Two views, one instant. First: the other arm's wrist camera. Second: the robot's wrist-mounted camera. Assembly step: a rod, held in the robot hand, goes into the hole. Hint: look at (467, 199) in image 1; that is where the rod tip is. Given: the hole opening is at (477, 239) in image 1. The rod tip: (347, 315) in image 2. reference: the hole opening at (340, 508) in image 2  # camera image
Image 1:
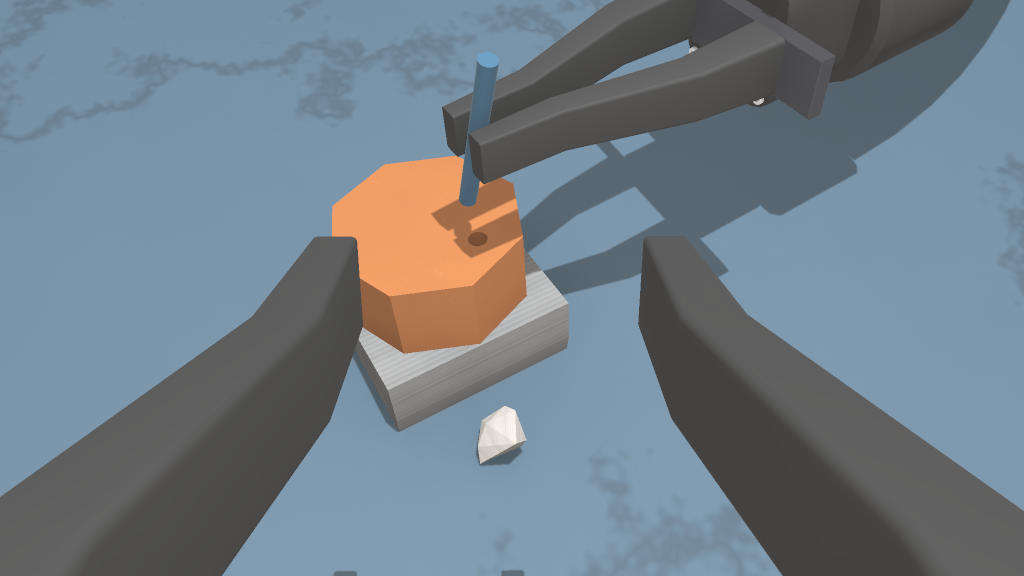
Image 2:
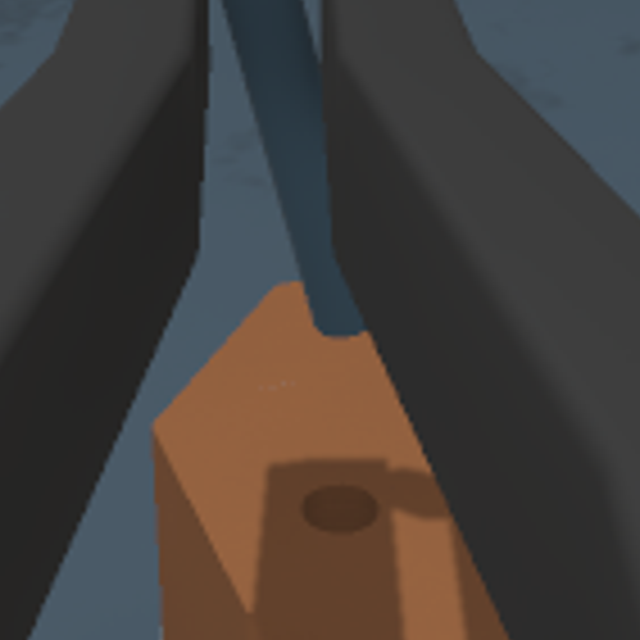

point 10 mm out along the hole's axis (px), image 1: (475, 219)
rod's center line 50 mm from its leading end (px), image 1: (483, 94)
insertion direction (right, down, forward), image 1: [0.05, 0.65, 0.75]
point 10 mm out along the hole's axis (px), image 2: (342, 421)
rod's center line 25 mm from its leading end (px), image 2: (280, 68)
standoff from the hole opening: 20 mm
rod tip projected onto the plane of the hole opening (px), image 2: (343, 496)
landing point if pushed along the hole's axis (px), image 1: (473, 240)
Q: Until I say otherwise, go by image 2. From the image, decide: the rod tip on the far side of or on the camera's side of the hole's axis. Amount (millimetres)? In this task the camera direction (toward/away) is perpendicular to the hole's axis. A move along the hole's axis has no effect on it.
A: far side, 2 mm
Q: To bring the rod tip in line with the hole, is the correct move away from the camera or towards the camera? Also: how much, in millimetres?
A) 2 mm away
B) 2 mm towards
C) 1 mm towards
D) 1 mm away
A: B
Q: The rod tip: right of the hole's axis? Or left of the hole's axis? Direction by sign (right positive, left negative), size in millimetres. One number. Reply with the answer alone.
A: 0
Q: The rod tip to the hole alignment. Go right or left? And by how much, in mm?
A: 0 mm
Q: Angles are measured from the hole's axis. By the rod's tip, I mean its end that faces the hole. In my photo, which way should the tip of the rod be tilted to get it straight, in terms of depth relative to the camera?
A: Toward the camera
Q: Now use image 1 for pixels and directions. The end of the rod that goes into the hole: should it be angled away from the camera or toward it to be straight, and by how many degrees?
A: Toward the camera, 10.3°
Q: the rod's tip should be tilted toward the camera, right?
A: yes
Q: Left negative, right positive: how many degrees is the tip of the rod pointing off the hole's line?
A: -9.5°
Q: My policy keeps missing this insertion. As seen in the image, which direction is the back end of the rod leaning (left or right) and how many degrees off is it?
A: Right, 9.5 degrees
